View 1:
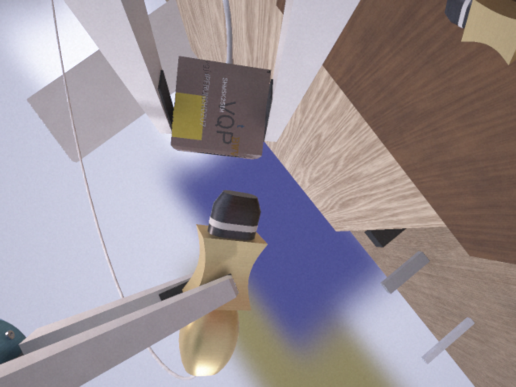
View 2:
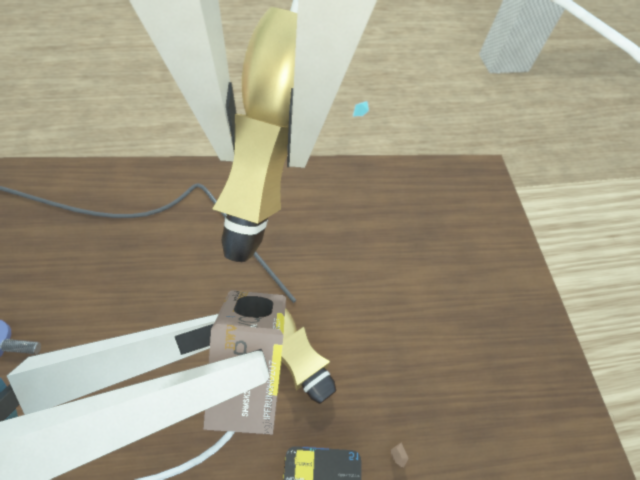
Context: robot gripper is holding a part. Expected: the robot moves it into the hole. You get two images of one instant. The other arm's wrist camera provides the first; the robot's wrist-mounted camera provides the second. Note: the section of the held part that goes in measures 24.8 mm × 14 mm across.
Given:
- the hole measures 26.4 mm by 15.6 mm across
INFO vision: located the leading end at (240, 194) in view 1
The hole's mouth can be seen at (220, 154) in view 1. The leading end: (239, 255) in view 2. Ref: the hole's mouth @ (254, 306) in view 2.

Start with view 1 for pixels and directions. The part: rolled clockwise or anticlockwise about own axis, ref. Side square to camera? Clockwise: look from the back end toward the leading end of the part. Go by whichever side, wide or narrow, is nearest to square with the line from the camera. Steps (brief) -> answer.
Across its leading end, its midline runs from (223, 191) to (256, 196)
Square to the camera, that would run from (223, 190) to (257, 198)
So it's rolled about 20° clockwise
Final answer: Clockwise
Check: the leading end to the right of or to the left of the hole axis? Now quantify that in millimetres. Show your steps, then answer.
Leading end at (240, 194), hole at (220, 154)
Gap along the axis ≈ 18.4 mm
Pushed straight in, it lands at (244, 157)
Its miss has a component of 24.2 px to the right
Scale that way ≈ 2.0 px/mm
Offset = 24.2 / 2.0 = 12.1 mm
Final answer: 12.1 mm right
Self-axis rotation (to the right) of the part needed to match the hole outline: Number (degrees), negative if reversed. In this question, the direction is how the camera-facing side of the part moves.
-13
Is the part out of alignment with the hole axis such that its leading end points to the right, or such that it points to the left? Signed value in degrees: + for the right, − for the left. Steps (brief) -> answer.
Leading end at (240, 194)
50 mm back along its center line: (219, 286)
If it were straight, that would be at (230, 292)
The difference has a component of 11.0 px to the left
At about 1.96 px/mm, that's 11.0 / 1.96 = 5.6 mm
Its back end leans asin(5.6 / 50) = 6° that way, so its leading end points to the right
Final answer: 6
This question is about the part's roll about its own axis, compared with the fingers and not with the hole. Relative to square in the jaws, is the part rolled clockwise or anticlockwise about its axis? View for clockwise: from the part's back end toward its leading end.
Clockwise
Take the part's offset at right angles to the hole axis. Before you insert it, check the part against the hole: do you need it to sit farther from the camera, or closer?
Farther
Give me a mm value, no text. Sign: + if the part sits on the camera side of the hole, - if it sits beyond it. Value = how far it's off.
8.5
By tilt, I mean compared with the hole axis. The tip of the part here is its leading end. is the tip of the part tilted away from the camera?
no
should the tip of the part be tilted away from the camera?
yes
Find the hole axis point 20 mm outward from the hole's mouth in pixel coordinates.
(216, 193)
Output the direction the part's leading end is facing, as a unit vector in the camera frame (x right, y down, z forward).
[0.23, -0.96, -0.18]
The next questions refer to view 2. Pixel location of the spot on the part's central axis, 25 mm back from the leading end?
(251, 200)
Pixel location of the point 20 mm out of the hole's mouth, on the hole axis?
(258, 259)
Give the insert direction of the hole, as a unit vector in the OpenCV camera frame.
[-0.12, 0.98, 0.19]
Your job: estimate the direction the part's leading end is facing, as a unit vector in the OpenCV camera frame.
[-0.26, 0.93, 0.27]
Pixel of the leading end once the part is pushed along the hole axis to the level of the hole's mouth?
(235, 295)
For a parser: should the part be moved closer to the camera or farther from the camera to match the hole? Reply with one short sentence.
It should be moved closer to the camera.
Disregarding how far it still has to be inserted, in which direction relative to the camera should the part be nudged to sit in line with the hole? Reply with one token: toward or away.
toward
